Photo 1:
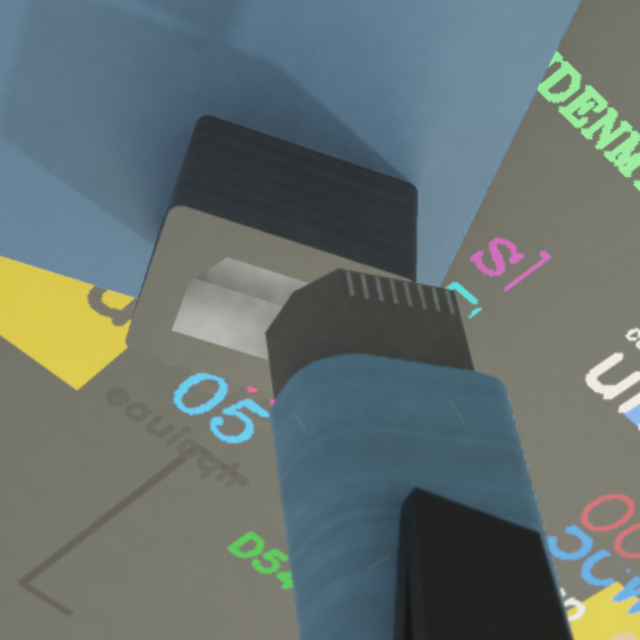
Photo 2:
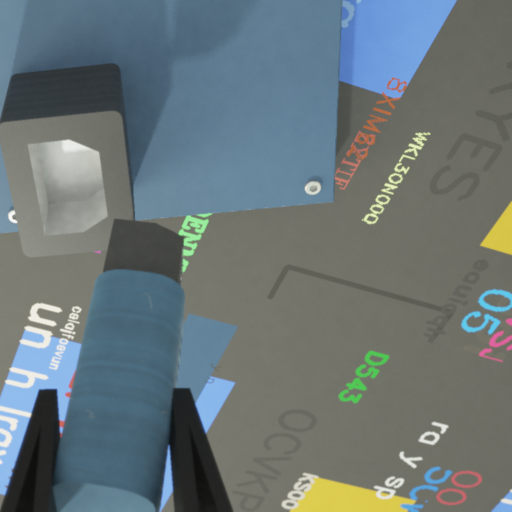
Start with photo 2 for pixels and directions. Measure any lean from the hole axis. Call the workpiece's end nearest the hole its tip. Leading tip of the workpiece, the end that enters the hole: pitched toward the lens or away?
Toward the lens
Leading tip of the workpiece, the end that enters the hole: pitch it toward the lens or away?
Away
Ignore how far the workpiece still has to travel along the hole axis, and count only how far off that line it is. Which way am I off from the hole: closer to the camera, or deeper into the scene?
Deeper into the scene.
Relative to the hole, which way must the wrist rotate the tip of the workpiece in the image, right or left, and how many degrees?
Left, 10 degrees
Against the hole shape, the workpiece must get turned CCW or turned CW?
CCW
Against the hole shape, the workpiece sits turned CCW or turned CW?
CW
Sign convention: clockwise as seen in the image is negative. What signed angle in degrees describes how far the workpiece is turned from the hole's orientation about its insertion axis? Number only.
-6
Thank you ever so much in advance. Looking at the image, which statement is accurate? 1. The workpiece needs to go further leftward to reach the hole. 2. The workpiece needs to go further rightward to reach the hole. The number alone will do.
1
